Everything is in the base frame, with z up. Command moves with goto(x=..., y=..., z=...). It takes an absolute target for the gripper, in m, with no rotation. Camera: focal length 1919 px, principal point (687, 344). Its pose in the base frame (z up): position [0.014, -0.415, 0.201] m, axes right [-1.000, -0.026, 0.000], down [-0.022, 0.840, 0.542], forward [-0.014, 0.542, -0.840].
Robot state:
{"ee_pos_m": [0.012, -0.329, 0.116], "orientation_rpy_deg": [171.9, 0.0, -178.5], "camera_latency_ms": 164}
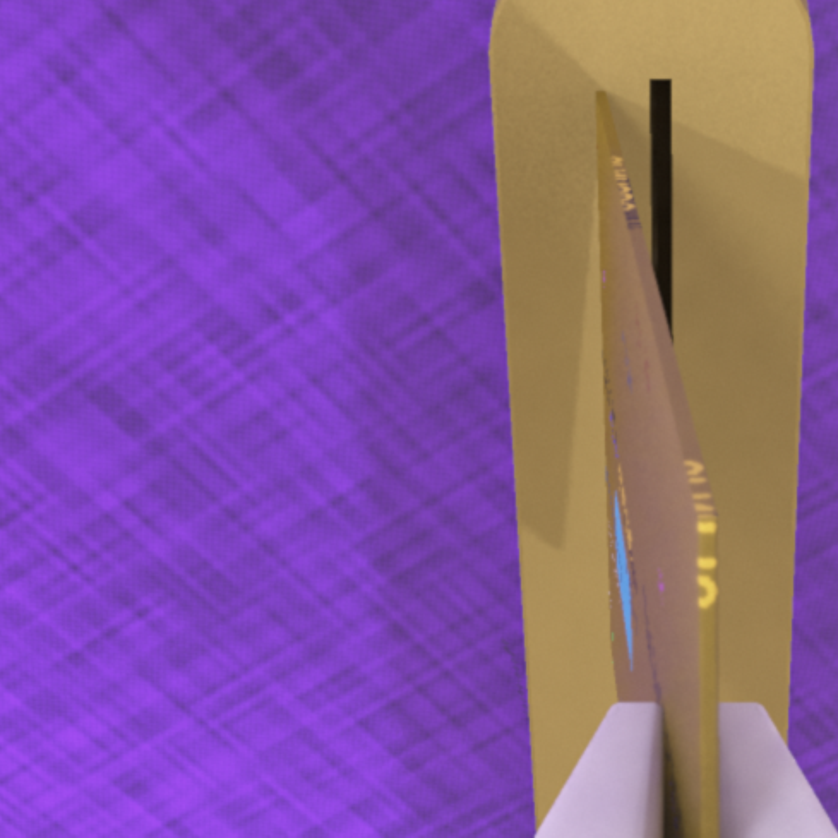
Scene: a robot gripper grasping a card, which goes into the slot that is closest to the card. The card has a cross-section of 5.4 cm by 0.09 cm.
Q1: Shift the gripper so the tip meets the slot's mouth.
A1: goto(x=0.007, y=-0.329, z=0.110)
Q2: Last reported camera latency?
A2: 164 ms
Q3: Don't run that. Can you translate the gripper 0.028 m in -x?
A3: goto(x=-0.016, y=-0.329, z=0.116)
